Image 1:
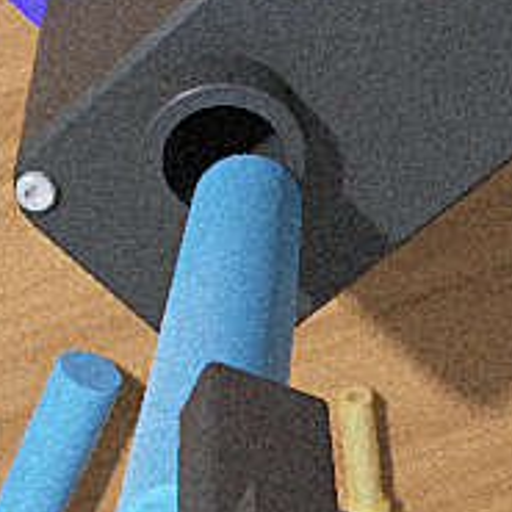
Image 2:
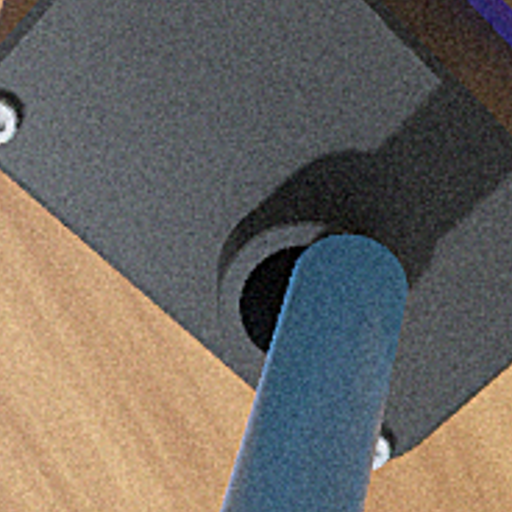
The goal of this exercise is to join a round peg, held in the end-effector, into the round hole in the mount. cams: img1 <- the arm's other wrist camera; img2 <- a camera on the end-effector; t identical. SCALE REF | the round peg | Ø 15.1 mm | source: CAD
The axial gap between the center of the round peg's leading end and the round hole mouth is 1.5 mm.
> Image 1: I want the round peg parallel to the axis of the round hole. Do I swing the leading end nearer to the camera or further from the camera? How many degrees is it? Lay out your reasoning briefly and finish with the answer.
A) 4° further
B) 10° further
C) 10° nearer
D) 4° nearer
Leading end at (247, 205)
50 mm back along its center line: (225, 349)
If it were straight, that would be at (257, 418)
The difference has a component of 65.6 px nearer to the camera
At about 7.21 px/mm, that's 65.6 / 7.21 = 9.1 mm
Its back end leans asin(9.1 / 50) = 10° that way, so its leading end points further from the camera
Final answer: C
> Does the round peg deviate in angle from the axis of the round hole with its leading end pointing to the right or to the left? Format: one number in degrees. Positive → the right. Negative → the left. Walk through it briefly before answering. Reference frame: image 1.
Leading end at (247, 205)
50 mm back along its center line: (225, 349)
If it were straight, that would be at (257, 418)
The difference has a component of 29.6 px to the left
At about 8.81 px/mm, that's 29.6 / 8.81 = 3.4 mm
Its back end leans asin(3.4 / 50) = 4° that way, so its leading end points to the right
Final answer: 4
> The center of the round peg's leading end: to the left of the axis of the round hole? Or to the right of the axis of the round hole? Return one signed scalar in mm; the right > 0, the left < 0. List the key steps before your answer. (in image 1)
Leading end at (247, 205), round hole at (223, 161)
Gap along the axis ≈ 1.5 mm
Pushed straight in, it lands at (247, 200)
Its miss has a component of 22.7 px to the right
Scale that way ≈ 7.26 px/mm
Offset = 22.7 / 7.26 = 3.1 mm
Final answer: 3.1
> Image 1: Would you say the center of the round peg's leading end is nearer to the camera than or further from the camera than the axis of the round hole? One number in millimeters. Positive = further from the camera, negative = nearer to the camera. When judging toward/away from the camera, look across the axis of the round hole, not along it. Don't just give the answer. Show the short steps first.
Image 1: leading end at (247, 205), round hole at (223, 161)
Image 2: leading end at (349, 284), round hole at (303, 306)
Let g be the gap along the axis, d the offset away from image 1's camera, and s the offset to the right in image 1
s ≈ 3.1 mm
In image 1 it looks 6.1 mm out along the axis: 0.47 g + 0.88 d - 0.01 s = 6.1
In image 2 it looks 6.2 mm across the axis (right is positive): 1.0 d + 0.01 s = 6.2
Solving: g = 1.5 mm, d = 6.2 mm
Final answer: 6.2
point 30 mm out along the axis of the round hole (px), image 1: (226, 276)
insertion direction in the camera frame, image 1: [0.00, -0.57, 0.82]
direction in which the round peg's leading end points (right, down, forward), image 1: [0.07, -0.41, 0.91]
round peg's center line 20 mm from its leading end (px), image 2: (329, 365)
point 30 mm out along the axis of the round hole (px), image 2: (312, 415)
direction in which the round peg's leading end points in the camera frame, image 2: [0.18, -0.63, 0.76]
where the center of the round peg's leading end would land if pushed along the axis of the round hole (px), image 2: (349, 280)
